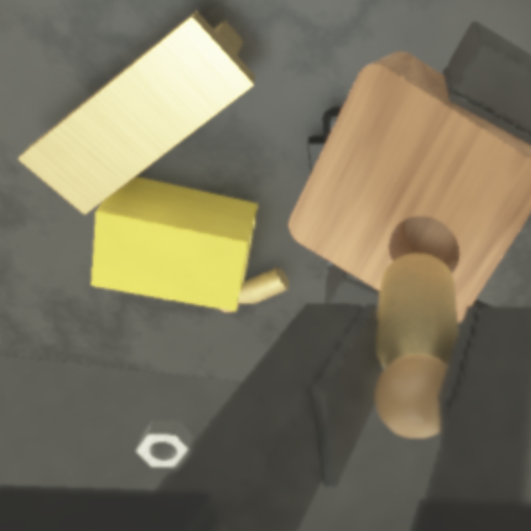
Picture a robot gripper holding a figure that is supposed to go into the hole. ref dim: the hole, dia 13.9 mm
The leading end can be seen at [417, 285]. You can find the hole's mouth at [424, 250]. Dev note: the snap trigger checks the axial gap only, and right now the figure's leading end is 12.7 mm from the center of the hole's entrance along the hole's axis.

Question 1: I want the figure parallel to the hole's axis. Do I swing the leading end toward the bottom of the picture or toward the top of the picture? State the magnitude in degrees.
3° down
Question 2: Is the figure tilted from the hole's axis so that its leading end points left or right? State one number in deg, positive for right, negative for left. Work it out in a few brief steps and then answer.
Leading end at [417, 285]
30 mm back along its center line: [417, 379]
If it were straight, that would be at [363, 370]
The difference has a component of 51.1 px right
At about 6.81 px/mm, that's 51.1 / 6.81 = 7.5 mm
Its tail end leans asin(7.5 / 30) = 14° that way, so its leading end points left
=> -14
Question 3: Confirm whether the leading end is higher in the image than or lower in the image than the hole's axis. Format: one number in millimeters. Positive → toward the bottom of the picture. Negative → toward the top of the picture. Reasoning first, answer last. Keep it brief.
Leading end at [417, 285], hole at [424, 250]
Gap along the axis ≈ 12.7 mm
Pushed straight in, it lands at [435, 258]
Its miss has a component of 7.7 px toward the bottom of the picture
Scale that way ≈ 4.89 px/mm
Offset = 7.7 / 4.89 = 1.6 mm
=> 1.6
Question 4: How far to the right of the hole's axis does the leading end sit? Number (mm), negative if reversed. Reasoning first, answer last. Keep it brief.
Leading end at [417, 285], hole at [424, 250]
Gap along the axis ≈ 12.7 mm
Pushed straight in, it lands at [435, 258]
Its miss has a component of 10.5 px right
Scale that way ≈ 5.12 px/mm
Offset = 10.5 / 5.12 = 2.1 mm
=> 2.1
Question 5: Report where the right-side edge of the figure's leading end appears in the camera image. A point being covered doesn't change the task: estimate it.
[451, 283]
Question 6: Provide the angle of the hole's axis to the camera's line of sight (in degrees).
26
